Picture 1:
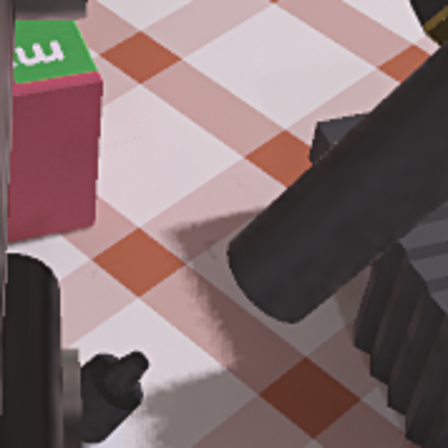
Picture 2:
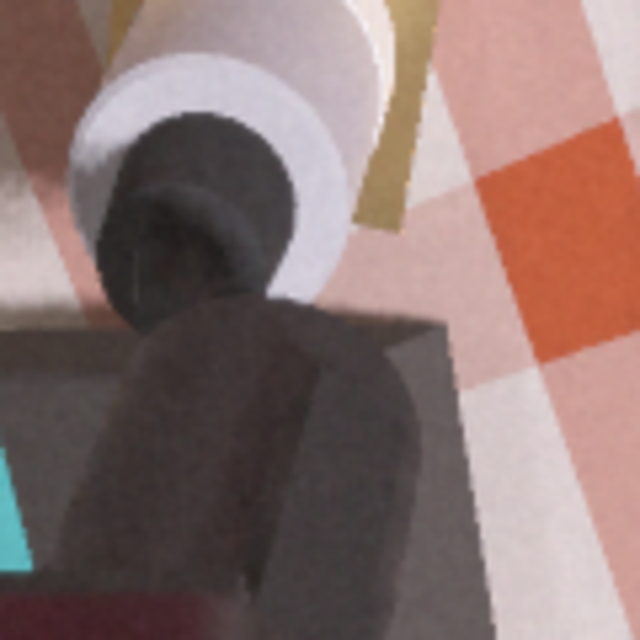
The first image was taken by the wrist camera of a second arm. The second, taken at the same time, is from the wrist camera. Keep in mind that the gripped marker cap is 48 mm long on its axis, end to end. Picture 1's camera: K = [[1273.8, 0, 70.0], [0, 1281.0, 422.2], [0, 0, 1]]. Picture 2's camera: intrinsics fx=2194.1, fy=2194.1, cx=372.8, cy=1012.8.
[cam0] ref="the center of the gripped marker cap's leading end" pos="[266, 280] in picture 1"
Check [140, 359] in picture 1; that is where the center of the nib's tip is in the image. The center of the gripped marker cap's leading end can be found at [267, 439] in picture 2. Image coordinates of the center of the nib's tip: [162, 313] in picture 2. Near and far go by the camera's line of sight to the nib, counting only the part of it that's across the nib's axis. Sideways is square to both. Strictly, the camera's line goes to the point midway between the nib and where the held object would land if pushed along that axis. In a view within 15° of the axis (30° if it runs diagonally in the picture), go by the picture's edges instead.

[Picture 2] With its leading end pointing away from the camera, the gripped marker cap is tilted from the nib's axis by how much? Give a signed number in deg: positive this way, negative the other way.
0.0
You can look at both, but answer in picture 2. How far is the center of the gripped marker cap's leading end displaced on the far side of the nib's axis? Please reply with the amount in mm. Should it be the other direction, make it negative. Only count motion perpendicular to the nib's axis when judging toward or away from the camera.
-6.2
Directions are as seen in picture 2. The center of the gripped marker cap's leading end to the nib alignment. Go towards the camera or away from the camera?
Away
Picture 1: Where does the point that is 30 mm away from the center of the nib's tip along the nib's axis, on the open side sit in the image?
[278, 236]
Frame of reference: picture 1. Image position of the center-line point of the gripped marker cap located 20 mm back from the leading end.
[367, 192]
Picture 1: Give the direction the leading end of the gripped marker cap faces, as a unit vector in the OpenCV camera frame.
[-0.57, 0.51, 0.64]
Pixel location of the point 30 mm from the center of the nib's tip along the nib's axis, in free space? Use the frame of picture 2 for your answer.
[46, 603]
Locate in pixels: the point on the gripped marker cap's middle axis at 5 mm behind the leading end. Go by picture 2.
[252, 492]
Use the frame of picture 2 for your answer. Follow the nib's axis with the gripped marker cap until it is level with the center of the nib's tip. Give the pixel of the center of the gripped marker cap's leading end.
[319, 266]
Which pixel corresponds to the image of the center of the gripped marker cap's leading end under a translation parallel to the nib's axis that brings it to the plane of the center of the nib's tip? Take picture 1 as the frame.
[181, 354]
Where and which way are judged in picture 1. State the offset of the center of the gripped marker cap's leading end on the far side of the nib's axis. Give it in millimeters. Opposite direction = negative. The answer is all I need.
9.0
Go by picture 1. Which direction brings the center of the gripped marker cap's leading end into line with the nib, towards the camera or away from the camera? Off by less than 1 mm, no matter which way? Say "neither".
Towards
